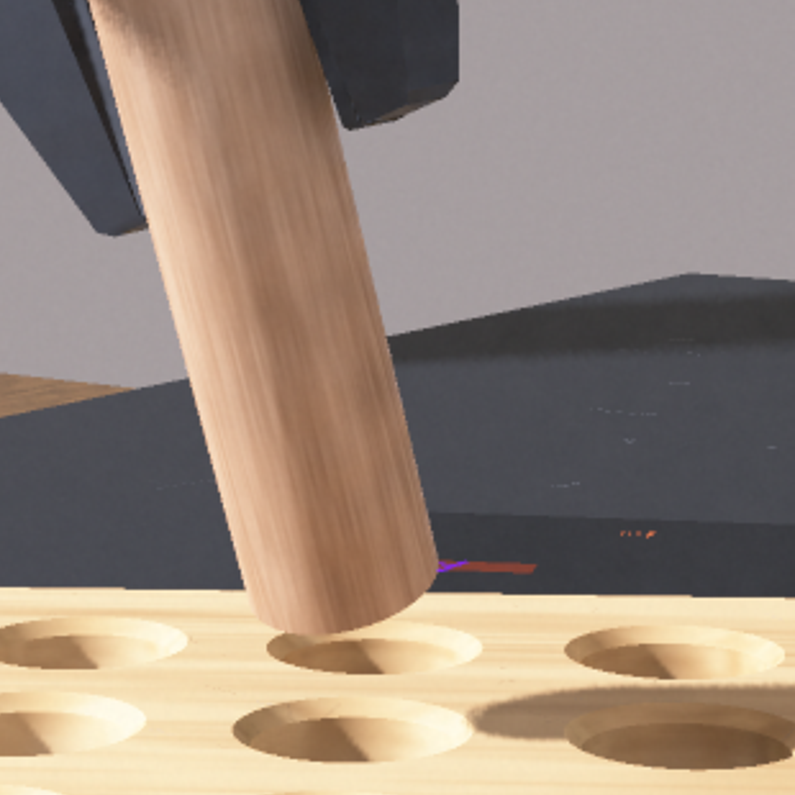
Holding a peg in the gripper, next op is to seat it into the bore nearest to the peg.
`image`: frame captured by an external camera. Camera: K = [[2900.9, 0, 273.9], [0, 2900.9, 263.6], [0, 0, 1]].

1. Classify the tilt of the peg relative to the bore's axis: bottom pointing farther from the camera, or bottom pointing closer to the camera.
Farther
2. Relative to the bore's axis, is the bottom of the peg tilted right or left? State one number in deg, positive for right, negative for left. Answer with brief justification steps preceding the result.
Bottom at [343, 580]
50 mm back along its center line: [214, 64]
If it were straight, that would be at [339, 14]
The difference has a component of 120.9 px left
At about 11.89 px/mm, that's 120.9 / 11.89 = 10.2 mm
Its upper end leans asin(10.2 / 50) = 12° that way, so its bottom points right
=> 12
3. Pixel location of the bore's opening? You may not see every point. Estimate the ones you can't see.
[352, 728]
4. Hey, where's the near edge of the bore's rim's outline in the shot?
[353, 758]
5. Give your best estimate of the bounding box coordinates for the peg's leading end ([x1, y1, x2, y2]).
[249, 528, 438, 634]
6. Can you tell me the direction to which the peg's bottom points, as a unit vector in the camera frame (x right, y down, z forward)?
[0.22, 0.88, 0.41]
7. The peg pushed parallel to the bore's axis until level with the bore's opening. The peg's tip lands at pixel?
[344, 726]
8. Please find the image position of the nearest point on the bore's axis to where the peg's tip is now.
[351, 581]
